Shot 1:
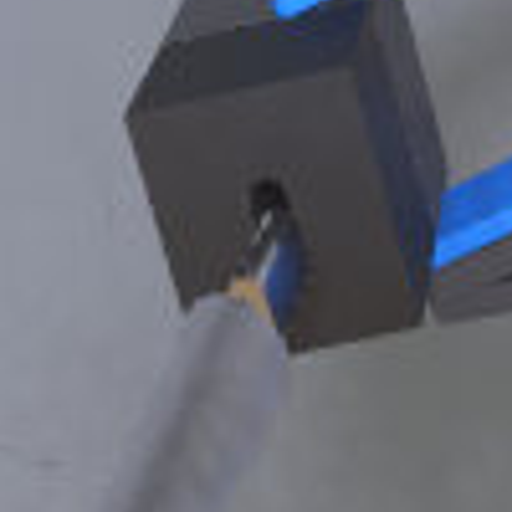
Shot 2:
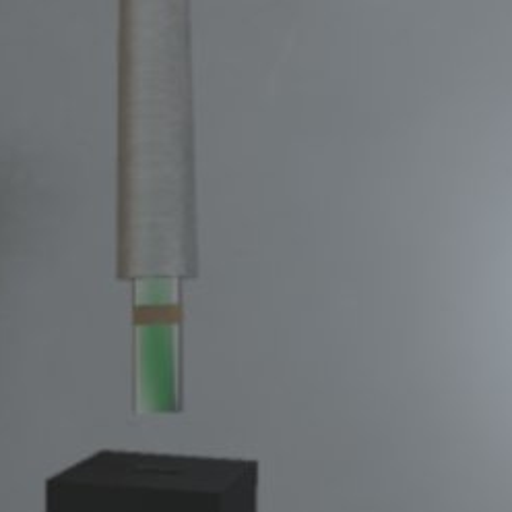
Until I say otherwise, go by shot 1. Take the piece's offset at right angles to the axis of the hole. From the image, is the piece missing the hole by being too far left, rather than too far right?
No
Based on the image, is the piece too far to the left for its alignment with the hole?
No
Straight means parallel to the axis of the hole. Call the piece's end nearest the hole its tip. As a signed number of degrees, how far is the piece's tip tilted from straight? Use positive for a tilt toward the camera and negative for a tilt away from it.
+8°
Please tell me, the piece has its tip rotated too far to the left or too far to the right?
Too far to the right.
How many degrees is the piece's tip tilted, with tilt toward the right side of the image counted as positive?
4°
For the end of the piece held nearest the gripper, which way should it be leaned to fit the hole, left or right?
right
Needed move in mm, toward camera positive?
-1 mm
